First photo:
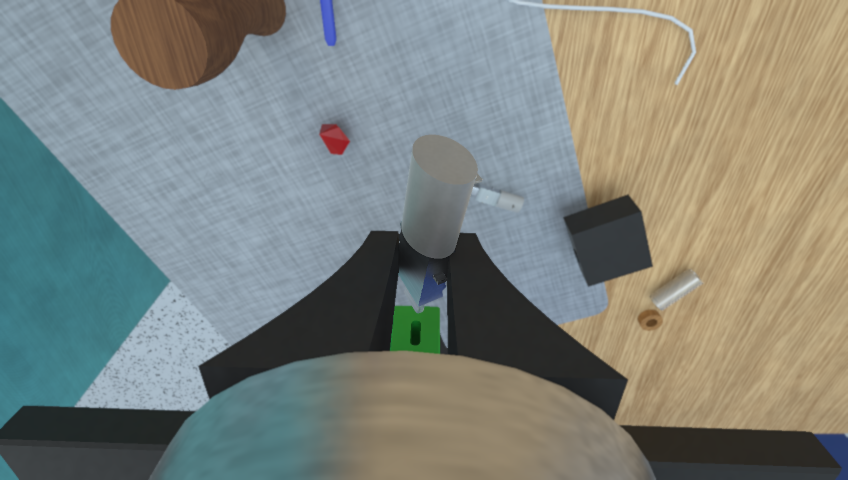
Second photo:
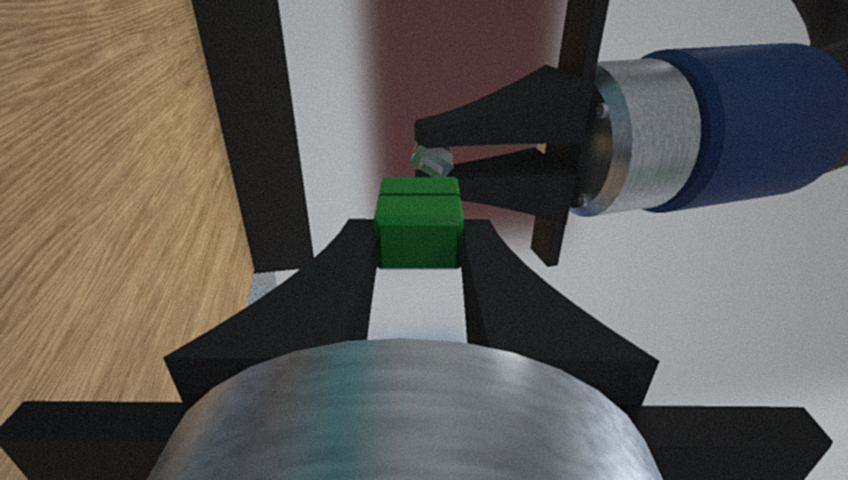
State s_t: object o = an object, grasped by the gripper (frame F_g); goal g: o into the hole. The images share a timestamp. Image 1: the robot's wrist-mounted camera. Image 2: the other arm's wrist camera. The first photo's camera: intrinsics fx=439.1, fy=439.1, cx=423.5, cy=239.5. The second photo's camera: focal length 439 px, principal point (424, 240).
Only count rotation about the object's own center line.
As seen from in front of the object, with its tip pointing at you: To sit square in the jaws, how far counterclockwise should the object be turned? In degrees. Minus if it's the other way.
31
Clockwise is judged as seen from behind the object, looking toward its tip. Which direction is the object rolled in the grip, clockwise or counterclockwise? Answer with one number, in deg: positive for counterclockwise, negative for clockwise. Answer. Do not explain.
31
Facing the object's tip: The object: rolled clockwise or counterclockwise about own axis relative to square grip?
clockwise
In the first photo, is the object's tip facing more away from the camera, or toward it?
away
